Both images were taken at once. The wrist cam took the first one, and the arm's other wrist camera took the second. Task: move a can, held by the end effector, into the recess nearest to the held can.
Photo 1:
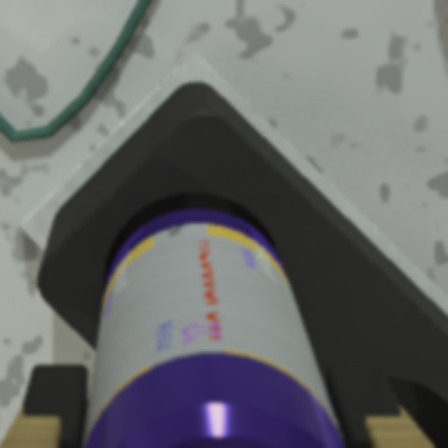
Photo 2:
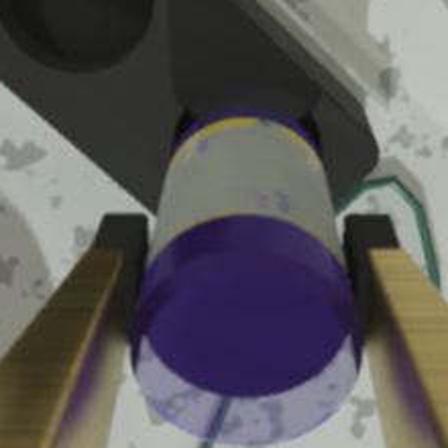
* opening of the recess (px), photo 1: [193, 281]
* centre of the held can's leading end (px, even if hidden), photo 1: [196, 295]
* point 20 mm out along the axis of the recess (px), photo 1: [200, 338]
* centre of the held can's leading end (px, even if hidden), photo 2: [245, 175]
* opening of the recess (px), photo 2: [246, 154]
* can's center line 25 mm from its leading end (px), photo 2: [245, 232]
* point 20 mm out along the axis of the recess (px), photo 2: [244, 192]
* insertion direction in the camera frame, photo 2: [0.05, -0.34, 0.94]
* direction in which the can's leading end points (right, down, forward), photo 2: [0.03, -0.36, 0.93]
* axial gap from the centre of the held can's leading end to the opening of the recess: 8 mm
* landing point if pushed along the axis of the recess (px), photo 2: [246, 160]
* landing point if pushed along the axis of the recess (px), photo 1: [193, 274]
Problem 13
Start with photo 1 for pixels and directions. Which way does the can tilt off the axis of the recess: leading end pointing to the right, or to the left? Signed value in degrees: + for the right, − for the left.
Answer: 1
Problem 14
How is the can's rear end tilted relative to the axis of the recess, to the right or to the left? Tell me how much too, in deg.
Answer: 1 degree left
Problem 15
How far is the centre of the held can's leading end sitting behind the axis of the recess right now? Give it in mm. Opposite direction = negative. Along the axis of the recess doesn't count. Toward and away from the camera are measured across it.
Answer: -1
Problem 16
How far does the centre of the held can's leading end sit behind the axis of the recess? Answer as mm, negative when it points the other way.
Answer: -1
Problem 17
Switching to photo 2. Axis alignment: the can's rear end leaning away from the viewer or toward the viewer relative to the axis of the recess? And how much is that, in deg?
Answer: 1 degree away
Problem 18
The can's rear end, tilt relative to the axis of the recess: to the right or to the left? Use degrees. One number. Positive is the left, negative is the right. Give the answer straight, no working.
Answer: -1
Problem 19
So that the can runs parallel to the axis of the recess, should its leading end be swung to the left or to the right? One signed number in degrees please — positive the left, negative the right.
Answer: -1
